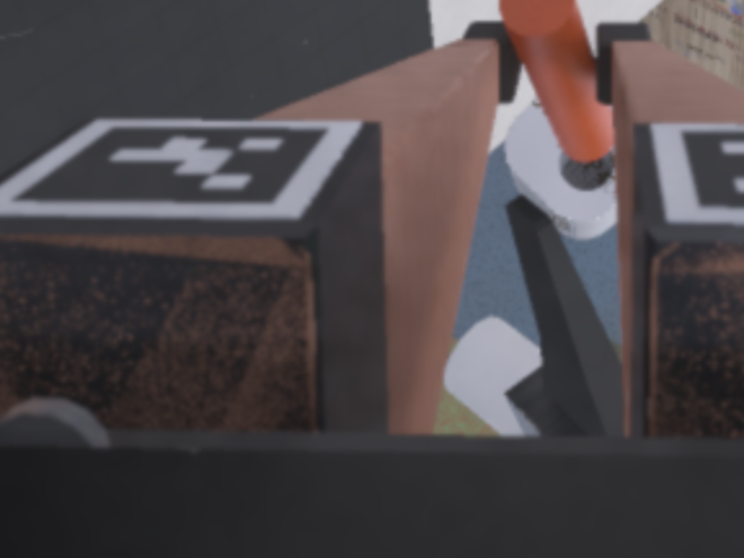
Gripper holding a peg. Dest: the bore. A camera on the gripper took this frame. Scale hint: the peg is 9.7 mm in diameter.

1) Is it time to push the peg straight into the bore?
No. Tilt the peg's rear end 7° right and 8° down in the image, pivoting on its tip. Then push it straight in.
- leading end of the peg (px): (586, 132)
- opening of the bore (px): (586, 163)
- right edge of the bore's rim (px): (614, 163)
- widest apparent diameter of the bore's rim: 56 px
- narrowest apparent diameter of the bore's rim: 55 px
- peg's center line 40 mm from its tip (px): (546, 26)
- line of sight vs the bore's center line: 11°
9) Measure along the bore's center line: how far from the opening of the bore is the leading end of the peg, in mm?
Can't tell exactly when looking along the axis: about 16 to 39 mm. A side view would settle it.
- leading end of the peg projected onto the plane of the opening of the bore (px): (586, 163)
